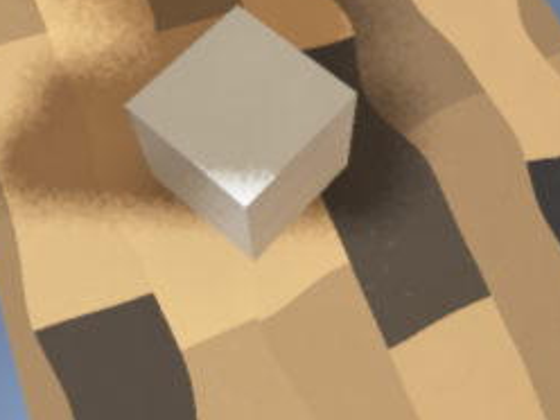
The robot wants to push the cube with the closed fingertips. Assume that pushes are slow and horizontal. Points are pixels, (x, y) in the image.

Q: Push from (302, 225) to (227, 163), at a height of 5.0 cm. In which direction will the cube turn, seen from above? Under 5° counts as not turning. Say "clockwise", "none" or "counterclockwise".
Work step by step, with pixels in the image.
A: In the image, it goes mostly left.
The center of mass is at (246, 137). Projected to the push's height, it's at (242, 108).
The push's line passes below the center of mass.
Pushing left, below the center of mass, turns it clockwise.
Answer: clockwise
